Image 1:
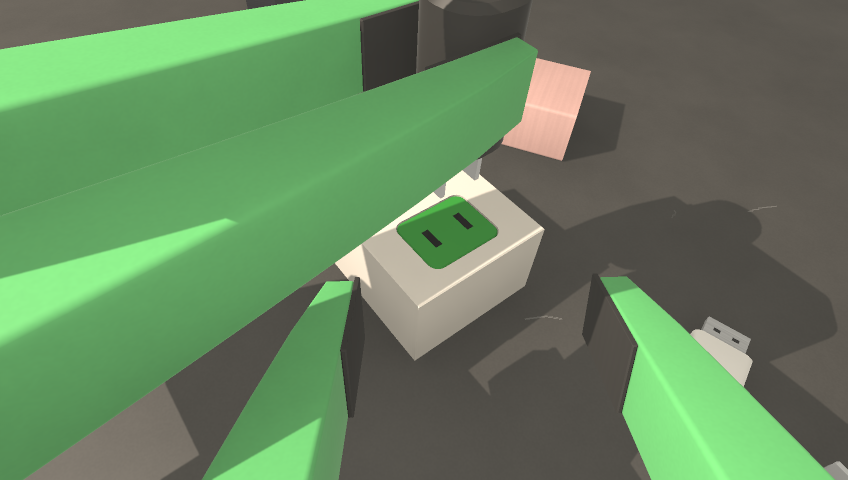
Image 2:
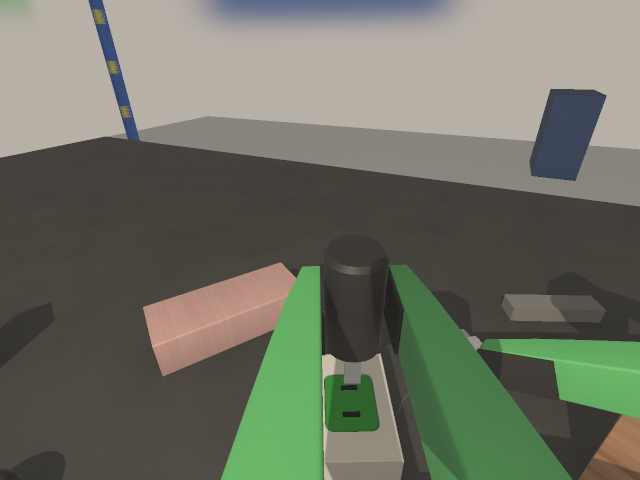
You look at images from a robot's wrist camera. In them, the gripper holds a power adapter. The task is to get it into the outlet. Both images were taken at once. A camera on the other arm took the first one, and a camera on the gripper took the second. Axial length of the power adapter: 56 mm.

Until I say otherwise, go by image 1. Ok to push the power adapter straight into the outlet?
Yes. It's lined up and straight, so push it straight in.

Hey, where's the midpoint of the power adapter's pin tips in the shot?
(452, 183)

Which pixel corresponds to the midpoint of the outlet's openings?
(447, 229)

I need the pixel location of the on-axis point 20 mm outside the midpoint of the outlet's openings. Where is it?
(453, 183)

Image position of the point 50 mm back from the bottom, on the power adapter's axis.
(474, 10)

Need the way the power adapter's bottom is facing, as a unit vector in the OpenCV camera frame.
[-0.05, 0.65, 0.76]

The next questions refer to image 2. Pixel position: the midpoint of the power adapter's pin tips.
(350, 369)

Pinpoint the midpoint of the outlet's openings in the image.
(350, 400)

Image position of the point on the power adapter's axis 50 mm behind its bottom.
(355, 265)

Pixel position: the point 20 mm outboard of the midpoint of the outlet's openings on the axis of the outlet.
(351, 368)

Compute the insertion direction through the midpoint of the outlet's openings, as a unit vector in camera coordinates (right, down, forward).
[0.01, 0.88, 0.48]

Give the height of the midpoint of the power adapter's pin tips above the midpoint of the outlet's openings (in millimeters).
19.6 mm

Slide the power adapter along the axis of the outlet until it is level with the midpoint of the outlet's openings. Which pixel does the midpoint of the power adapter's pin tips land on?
(349, 400)

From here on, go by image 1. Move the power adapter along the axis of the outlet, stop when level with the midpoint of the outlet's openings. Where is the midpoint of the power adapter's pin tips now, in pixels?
(446, 228)
